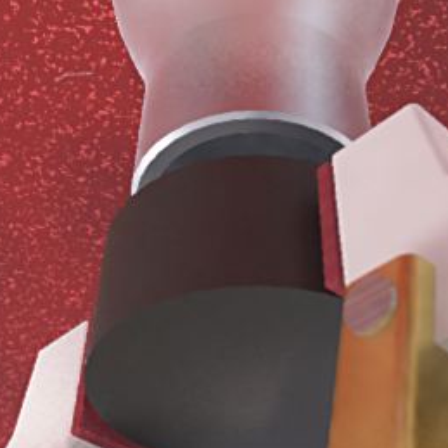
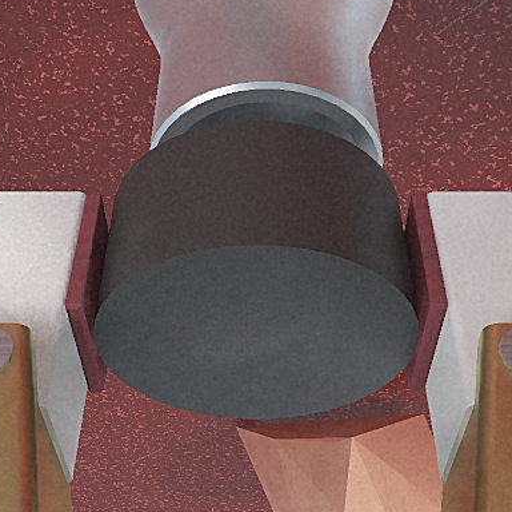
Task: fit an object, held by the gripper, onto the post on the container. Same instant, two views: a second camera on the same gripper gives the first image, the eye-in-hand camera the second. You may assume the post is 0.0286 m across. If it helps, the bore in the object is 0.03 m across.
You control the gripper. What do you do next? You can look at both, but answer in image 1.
Move the object 2 mm nearer to the camera. Then push it straight on.
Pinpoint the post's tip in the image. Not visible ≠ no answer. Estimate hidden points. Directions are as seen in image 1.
(255, 206)
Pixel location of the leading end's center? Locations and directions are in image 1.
(255, 259)
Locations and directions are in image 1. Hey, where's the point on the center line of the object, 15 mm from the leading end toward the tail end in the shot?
(255, 380)
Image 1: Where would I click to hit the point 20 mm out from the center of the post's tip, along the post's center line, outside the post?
(255, 358)
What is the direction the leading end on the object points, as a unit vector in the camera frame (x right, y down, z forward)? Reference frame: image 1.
[0.00, -0.68, 0.73]
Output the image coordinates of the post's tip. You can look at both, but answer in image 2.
(265, 171)
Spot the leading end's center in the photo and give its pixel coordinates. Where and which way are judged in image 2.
(256, 219)
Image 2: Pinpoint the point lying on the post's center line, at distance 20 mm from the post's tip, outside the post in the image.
(267, 315)
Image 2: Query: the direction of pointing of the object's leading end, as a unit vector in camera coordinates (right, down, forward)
[0.00, -0.68, 0.73]
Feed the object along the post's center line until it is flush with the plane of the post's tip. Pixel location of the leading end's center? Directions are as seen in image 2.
(256, 178)
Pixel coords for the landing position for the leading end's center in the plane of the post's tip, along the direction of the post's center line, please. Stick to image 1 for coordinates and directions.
(255, 215)
